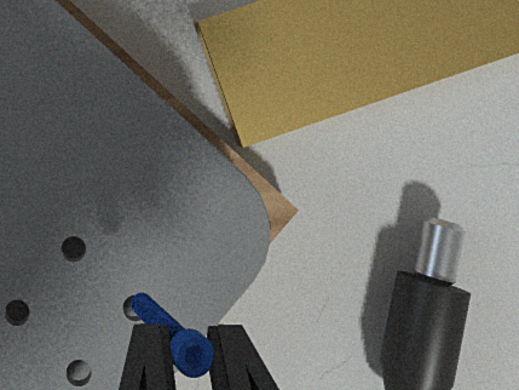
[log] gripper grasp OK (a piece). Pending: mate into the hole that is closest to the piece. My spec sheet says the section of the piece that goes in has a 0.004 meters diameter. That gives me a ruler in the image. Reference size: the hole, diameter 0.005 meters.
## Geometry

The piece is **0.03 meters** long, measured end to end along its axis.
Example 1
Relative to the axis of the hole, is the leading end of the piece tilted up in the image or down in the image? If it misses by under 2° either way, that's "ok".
ok

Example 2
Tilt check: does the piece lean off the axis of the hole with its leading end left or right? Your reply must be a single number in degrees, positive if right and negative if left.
-10

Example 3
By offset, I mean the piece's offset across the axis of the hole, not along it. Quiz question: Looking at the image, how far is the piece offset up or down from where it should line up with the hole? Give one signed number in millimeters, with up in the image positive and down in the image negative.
+4.3 mm

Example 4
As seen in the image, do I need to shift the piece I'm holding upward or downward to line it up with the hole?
downward

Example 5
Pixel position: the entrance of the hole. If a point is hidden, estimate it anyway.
(135, 308)

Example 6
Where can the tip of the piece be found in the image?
(140, 303)

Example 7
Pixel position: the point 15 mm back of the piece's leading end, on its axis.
(165, 327)

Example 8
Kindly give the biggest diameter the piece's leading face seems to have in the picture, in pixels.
22

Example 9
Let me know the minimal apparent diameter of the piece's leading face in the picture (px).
20

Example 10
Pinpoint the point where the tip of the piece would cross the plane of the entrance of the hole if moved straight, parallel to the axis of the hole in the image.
(133, 285)
